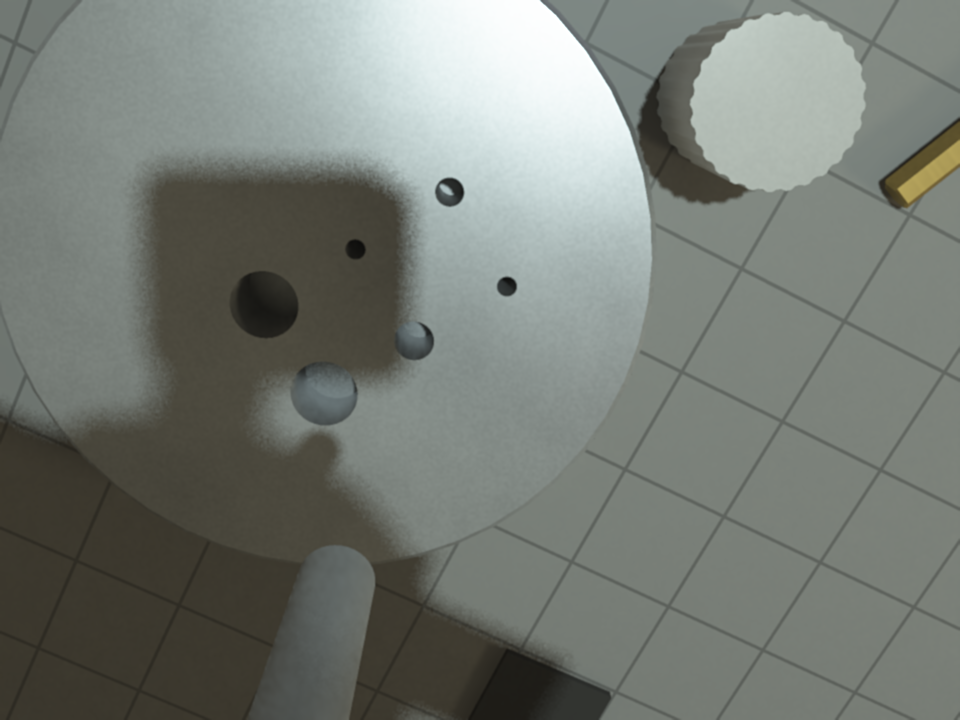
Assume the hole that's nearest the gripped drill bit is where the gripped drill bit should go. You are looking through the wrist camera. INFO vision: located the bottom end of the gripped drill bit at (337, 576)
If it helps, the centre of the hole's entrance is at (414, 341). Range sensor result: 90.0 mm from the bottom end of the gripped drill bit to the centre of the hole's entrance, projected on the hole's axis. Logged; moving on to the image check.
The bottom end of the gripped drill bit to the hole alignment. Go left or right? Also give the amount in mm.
right, 1.5 mm

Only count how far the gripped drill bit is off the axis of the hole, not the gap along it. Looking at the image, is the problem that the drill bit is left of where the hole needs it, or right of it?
It's left of it.

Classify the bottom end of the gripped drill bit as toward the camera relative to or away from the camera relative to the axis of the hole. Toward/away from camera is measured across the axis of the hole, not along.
toward

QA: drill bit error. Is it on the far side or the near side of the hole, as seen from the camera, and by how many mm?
Near side, 2.5 mm

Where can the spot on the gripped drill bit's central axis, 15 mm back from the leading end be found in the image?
(311, 674)

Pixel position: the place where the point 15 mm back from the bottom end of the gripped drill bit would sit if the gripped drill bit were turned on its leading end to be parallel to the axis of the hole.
(309, 673)

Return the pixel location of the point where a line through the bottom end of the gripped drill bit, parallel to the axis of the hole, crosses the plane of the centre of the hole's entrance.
(409, 325)
